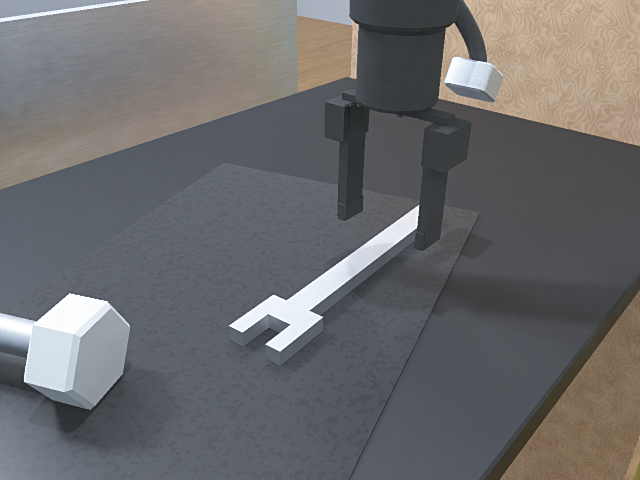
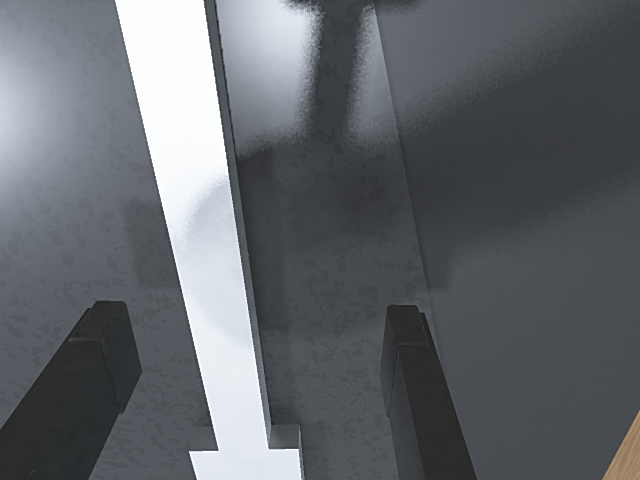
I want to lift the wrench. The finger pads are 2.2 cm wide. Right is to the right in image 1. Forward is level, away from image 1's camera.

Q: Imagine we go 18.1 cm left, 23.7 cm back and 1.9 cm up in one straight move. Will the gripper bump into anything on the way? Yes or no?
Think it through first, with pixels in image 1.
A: Path of the gripper's tip: [386, 228] to [51, 428]
Height above the table: 4.6 cm to 6.5 cm
Nothing is in the way.
Answer: No
